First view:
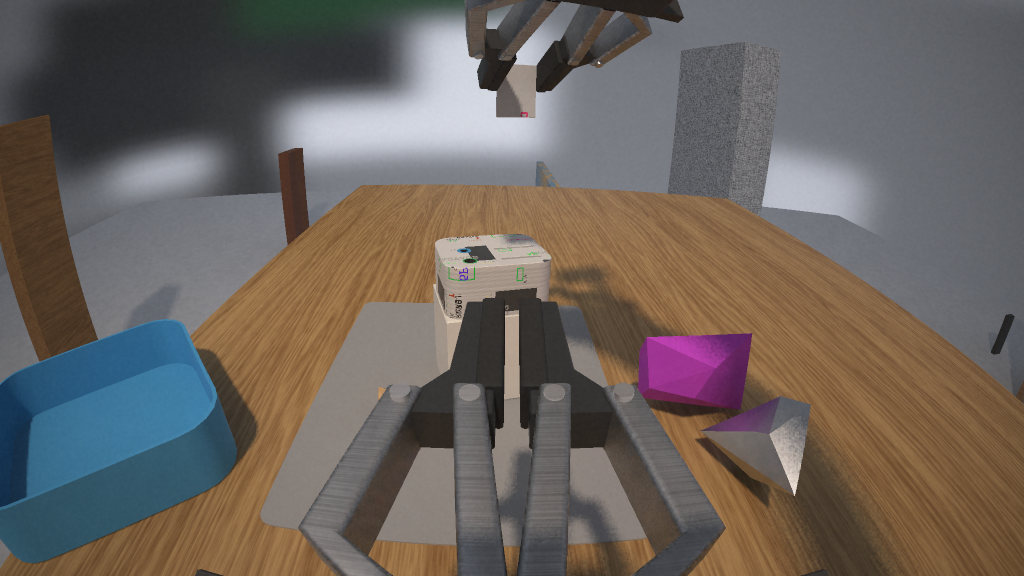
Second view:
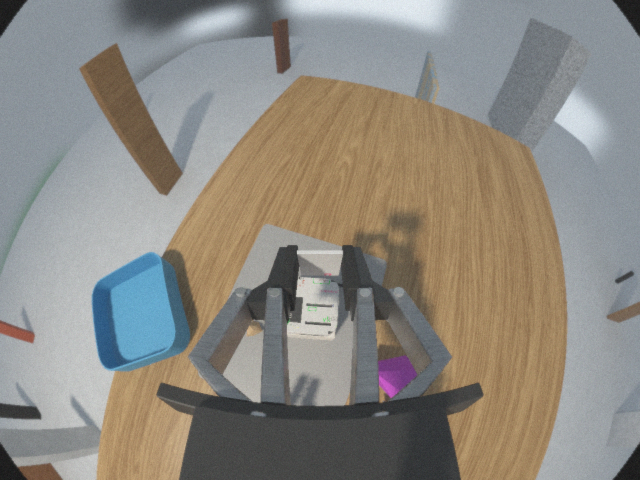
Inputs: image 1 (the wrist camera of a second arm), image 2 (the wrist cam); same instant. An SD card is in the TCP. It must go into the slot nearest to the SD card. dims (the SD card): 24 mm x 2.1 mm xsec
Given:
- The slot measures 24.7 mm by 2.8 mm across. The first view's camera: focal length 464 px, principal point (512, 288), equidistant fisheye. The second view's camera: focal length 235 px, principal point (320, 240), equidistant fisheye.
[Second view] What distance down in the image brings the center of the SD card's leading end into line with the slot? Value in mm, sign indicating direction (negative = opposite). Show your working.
Leading end at (319, 273), slot at (319, 305)
Gap along the axis ≈ 80.1 mm
Pushed straight in, it lands at (319, 300)
Its miss has a component of 4.6 px up in the image
Scale that way ≈ 1.01 px/mm
Offset = 4.6 / 1.01 = 4.6 mm
Answer: 4.6
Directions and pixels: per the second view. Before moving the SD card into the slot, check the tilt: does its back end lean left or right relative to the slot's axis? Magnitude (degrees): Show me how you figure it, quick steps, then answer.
Leading end at (319, 273)
30 mm back along its center line: (319, 253)
If it were straight, that would be at (320, 255)
The difference has a component of 0.3 px left
At about 1.89 px/mm, that's 0.3 / 1.89 = 0.2 mm
Its back end leans asin(0.2 / 30) = 0° that way
Answer: 0 degrees
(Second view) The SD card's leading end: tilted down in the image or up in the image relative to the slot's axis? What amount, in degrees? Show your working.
Leading end at (319, 273)
30 mm back along its center line: (319, 253)
If it were straight, that would be at (320, 255)
The difference has a component of 1.8 px up in the image
At about 1.73 px/mm, that's 1.8 / 1.73 = 1.0 mm
Its back end leans asin(1.0 / 30) = 2° that way, so its leading end points down in the image
Answer: down, 2 degrees
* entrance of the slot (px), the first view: (513, 247)
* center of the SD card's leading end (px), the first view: (515, 117)
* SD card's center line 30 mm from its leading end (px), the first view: (516, 67)
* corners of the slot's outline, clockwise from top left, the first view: (493, 247), (531, 245), (532, 246), (494, 249)
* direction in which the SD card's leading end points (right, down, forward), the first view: [-0.02, 0.92, 0.38]
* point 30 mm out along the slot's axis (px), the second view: (319, 298)
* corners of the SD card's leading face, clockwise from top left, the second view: (301, 272), (338, 272), (338, 275), (301, 275)
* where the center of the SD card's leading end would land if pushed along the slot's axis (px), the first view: (511, 244)
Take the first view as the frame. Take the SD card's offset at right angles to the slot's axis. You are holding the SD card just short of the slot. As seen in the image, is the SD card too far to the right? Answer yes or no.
No
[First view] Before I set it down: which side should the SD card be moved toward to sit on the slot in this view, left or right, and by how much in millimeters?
Right, 1.4 millimeters
